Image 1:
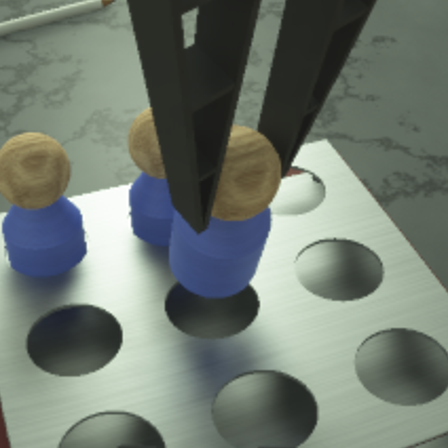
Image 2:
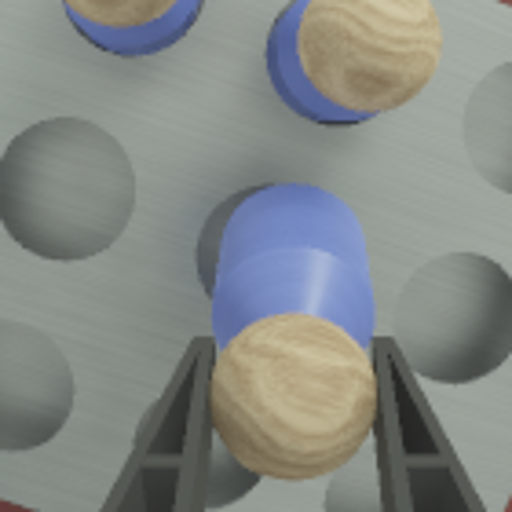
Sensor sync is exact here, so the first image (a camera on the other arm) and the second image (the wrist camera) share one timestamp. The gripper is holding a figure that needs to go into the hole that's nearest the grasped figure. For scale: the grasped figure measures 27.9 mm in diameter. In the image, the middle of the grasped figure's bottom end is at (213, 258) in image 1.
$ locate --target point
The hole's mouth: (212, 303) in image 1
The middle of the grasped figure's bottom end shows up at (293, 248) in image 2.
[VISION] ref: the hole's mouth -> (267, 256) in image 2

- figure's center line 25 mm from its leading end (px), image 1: (222, 218)
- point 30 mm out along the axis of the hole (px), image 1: (211, 233)
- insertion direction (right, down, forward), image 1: [0.05, 0.79, 0.61]
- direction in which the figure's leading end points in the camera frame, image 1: [-0.06, 0.54, 0.84]
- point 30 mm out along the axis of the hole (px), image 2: (282, 281)
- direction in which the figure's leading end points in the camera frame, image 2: [0.00, -0.48, 0.88]
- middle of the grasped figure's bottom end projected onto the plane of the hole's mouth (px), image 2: (284, 238)
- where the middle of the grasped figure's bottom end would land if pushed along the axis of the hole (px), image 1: (213, 291)
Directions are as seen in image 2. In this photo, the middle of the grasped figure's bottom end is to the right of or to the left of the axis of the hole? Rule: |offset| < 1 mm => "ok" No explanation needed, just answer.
right
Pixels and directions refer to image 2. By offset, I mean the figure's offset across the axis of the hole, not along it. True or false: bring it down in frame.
True
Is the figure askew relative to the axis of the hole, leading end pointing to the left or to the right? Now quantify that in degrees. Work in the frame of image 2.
6.4° right
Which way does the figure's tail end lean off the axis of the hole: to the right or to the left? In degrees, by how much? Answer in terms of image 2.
6.4° left
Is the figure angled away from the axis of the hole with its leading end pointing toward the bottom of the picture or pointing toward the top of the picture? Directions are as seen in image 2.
up
